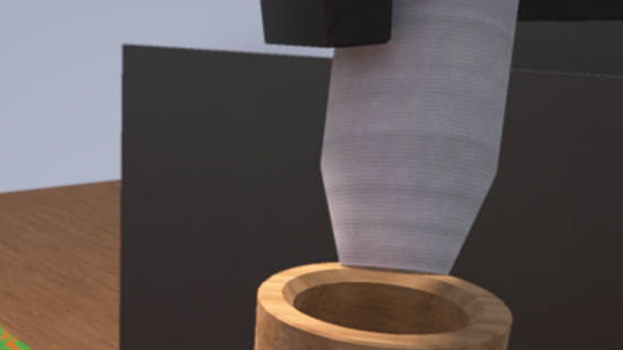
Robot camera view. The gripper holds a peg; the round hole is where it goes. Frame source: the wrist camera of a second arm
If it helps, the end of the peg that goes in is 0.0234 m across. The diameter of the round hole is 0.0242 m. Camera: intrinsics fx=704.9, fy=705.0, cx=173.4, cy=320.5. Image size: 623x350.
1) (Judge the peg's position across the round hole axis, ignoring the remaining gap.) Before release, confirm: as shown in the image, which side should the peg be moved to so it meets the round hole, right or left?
Left
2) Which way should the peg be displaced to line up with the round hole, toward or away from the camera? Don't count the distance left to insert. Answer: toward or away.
toward
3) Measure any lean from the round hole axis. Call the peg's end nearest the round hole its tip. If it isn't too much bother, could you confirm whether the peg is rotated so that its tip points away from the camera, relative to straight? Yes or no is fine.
No
